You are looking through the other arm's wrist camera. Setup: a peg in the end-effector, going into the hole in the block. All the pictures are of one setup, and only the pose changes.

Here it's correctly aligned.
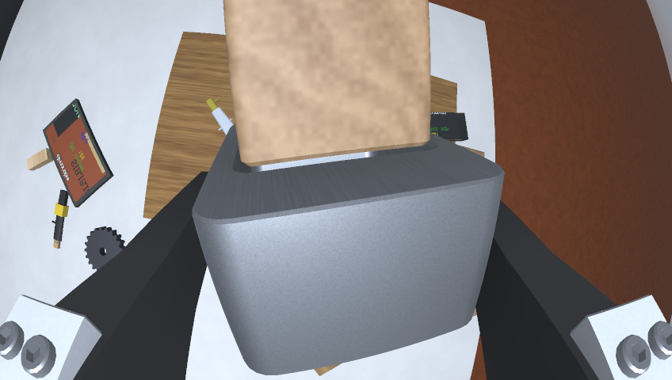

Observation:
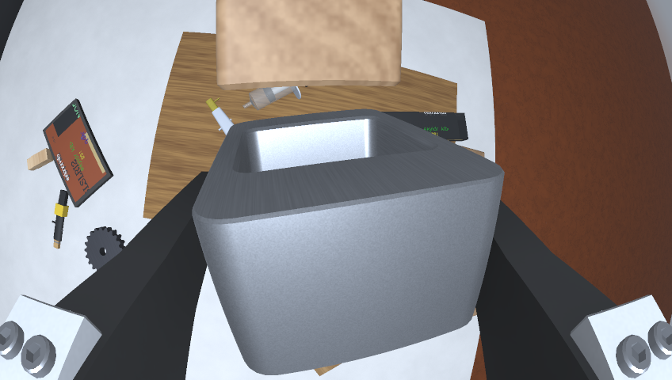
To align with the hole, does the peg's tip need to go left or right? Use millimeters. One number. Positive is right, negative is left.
6.4

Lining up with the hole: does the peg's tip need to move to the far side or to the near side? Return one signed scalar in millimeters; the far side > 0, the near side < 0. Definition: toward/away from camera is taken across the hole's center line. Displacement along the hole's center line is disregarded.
-4.6

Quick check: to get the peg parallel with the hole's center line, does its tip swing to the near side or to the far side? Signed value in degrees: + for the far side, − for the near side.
1.5
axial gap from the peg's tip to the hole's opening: 13.8 mm
